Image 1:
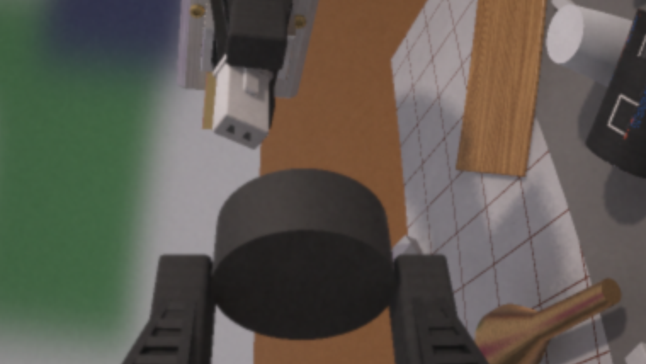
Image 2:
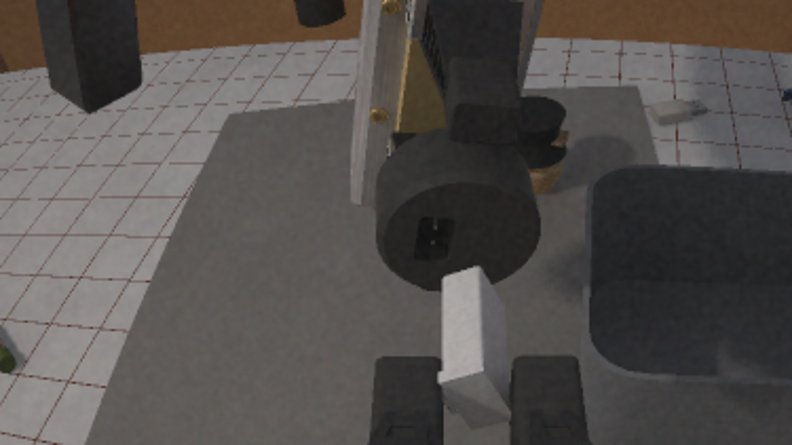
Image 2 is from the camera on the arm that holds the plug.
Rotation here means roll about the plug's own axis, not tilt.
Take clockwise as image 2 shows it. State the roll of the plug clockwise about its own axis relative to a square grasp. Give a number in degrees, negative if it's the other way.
-24
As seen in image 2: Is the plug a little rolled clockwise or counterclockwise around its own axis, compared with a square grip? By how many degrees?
Counterclockwise, 24°
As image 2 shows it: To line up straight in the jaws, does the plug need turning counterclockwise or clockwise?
Clockwise
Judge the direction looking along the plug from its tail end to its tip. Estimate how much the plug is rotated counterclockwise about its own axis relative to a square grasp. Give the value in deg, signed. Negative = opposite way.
24
